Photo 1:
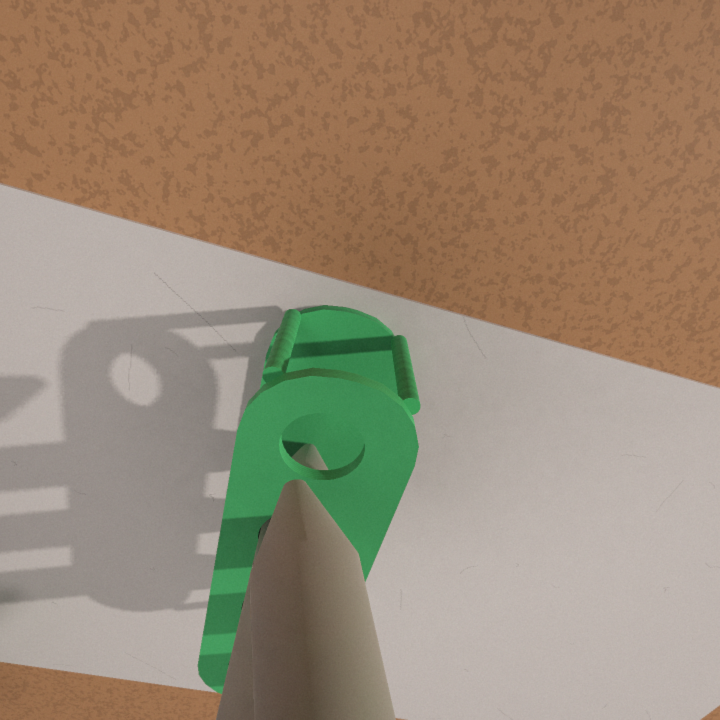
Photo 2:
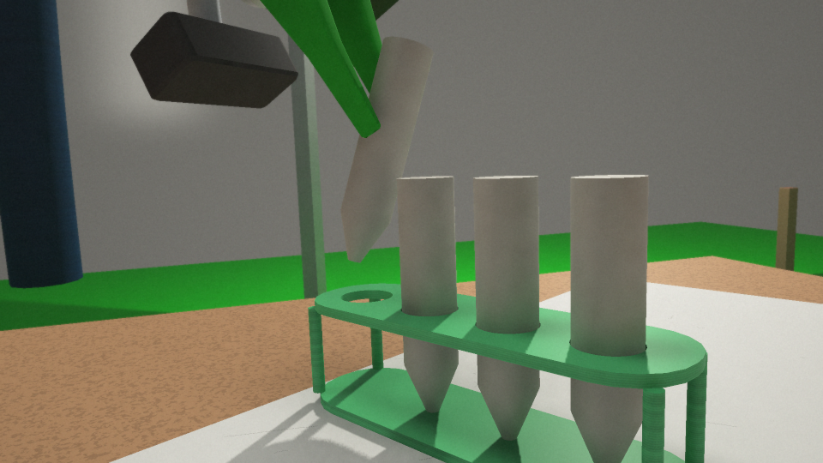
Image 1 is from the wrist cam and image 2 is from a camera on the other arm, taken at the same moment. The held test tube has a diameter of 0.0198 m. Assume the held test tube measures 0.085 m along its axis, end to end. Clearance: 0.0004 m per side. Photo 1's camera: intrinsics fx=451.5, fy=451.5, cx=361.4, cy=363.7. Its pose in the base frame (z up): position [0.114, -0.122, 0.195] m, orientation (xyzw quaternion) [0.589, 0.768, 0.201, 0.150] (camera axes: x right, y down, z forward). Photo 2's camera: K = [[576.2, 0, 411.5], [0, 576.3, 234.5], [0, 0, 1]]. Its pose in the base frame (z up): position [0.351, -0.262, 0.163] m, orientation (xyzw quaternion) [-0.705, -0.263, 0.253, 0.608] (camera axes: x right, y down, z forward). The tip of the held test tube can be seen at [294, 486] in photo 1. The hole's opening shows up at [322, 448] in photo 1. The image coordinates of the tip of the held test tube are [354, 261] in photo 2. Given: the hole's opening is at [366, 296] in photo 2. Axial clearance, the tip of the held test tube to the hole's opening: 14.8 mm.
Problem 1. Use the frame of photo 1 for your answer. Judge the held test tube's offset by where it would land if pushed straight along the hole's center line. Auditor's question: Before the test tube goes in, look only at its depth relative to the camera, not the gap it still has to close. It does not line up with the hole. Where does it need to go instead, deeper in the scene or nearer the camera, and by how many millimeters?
Deeper in the scene, 1.2 mm
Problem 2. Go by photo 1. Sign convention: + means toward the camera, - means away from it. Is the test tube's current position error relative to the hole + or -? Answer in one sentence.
The error is +.
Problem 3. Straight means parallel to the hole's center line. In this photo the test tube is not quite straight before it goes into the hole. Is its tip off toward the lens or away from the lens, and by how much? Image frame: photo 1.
Toward the lens, 10°
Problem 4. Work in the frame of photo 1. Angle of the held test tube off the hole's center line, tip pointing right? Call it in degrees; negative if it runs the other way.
-14
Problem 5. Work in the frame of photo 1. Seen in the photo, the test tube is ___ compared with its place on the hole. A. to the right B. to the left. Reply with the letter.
B
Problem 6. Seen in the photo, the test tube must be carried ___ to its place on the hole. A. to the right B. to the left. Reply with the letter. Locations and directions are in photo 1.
A
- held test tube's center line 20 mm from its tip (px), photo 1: [307, 581]
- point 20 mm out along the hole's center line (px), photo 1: [315, 512]
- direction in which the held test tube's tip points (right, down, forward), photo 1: [-0.22, -0.64, 0.73]
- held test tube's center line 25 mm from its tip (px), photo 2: [370, 198]
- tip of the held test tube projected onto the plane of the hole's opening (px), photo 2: [356, 298]
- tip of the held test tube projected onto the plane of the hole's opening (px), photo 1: [302, 441]
